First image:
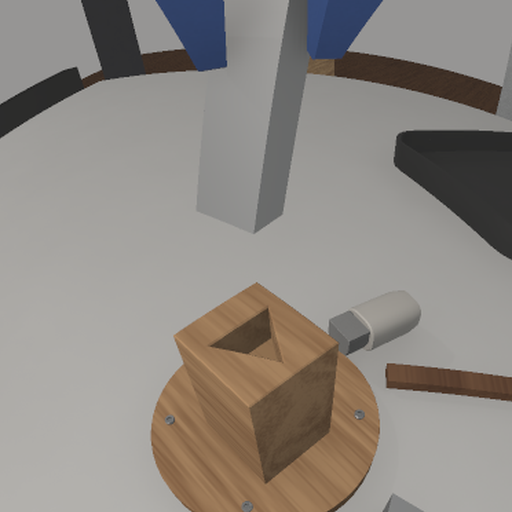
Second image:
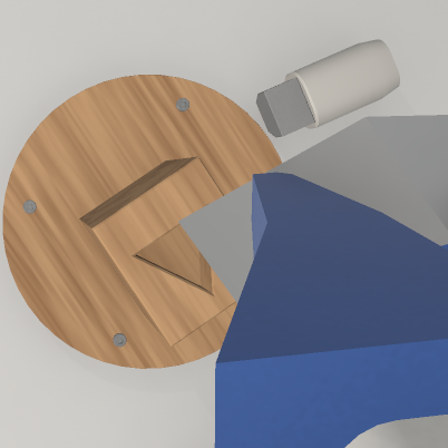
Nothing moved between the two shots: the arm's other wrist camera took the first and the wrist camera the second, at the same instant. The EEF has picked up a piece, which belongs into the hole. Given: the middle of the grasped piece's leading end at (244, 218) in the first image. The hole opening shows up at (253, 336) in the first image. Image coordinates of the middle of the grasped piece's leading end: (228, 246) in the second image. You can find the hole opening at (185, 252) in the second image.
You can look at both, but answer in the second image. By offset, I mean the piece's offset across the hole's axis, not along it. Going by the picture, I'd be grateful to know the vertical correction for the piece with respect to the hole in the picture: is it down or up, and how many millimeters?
Down, 4 mm
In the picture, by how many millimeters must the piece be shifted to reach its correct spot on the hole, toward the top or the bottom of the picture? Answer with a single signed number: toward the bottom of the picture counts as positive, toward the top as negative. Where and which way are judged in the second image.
+4 mm
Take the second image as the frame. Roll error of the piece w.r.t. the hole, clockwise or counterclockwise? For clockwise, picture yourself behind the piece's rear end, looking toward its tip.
Clockwise
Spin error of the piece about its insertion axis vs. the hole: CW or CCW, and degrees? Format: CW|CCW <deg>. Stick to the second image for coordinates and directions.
CW 29
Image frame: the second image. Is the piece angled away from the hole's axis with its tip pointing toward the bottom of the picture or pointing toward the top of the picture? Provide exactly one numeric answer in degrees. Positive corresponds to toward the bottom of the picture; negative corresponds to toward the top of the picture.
15
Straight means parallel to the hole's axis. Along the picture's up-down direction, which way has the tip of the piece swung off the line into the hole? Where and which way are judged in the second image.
Downward
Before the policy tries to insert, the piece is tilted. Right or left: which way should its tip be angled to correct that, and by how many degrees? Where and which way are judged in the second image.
Right, 13 degrees
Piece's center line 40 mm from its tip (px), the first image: (268, 44)
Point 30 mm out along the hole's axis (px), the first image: (239, 249)
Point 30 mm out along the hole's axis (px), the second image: (212, 264)
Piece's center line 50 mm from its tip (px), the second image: (380, 180)
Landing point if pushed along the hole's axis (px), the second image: (193, 234)
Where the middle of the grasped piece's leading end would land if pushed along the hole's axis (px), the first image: (258, 324)
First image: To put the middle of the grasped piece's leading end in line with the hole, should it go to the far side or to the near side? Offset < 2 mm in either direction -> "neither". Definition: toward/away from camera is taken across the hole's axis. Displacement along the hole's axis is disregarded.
Near side
